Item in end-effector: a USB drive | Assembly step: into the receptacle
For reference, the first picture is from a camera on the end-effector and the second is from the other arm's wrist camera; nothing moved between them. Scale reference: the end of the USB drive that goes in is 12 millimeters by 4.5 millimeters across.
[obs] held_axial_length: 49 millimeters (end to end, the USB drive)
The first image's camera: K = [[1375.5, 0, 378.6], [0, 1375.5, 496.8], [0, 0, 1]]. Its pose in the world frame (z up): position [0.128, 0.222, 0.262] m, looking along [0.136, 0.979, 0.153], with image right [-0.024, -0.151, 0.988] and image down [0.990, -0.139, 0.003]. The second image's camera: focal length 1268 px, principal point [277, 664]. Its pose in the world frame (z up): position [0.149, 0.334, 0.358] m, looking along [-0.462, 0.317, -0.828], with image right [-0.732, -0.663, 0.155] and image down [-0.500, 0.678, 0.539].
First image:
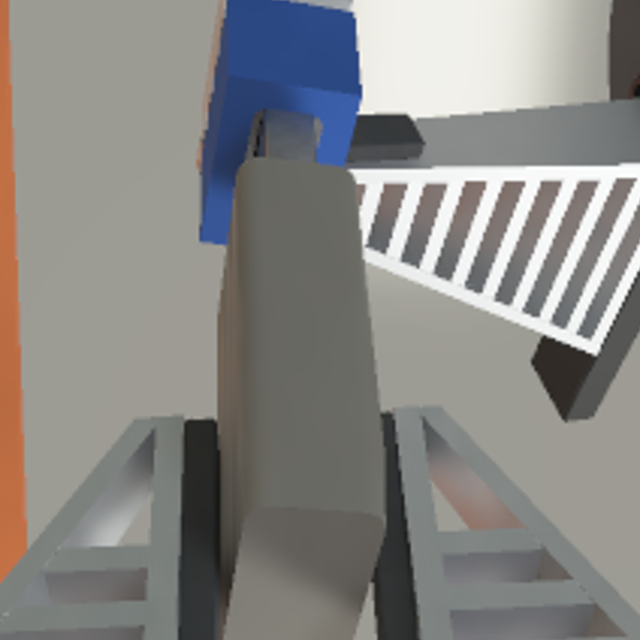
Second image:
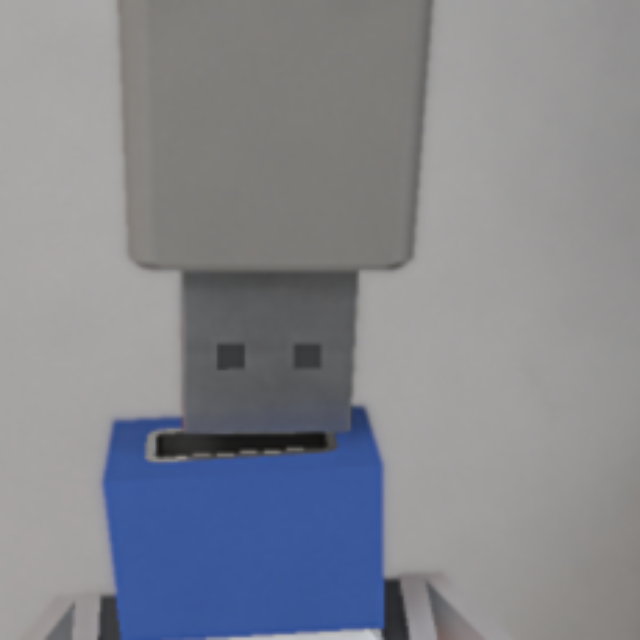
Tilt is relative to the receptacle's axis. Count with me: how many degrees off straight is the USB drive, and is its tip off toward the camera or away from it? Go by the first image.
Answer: 3.7 degrees, away from the camera.

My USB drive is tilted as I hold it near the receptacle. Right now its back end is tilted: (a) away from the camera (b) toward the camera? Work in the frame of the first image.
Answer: b

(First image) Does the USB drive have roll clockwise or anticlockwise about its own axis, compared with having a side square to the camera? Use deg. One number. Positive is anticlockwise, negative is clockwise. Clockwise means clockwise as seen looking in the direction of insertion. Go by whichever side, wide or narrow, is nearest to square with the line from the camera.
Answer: -9.8

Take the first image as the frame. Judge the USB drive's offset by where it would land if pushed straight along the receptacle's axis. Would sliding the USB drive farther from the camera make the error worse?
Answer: No

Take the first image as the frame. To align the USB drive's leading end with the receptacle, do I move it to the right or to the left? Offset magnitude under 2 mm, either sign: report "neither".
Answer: neither

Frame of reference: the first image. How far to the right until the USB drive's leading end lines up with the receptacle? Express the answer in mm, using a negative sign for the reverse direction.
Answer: -0.3

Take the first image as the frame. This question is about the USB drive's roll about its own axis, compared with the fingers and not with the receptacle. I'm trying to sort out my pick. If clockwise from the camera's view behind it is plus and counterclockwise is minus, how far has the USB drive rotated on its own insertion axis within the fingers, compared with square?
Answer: 9.7°

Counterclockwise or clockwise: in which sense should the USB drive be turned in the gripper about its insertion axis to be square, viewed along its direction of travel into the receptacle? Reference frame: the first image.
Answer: Counterclockwise
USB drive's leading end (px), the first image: [280, 165]
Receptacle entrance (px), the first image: [277, 172]
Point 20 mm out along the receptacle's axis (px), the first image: [281, 325]
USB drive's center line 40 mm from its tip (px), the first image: [295, 491]
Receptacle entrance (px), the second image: [241, 441]
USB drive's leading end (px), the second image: [265, 423]
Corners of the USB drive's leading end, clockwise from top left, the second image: [181, 413], [343, 411], [351, 434], [182, 435]
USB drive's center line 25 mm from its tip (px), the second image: [271, 40]
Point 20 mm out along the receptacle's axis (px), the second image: [223, 149]
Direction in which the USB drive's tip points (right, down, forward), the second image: [-0.02, 0.85, 0.52]
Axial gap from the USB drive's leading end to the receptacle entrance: 1.2 mm
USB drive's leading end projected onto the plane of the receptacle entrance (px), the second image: [266, 439]
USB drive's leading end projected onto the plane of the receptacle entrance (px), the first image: [280, 157]
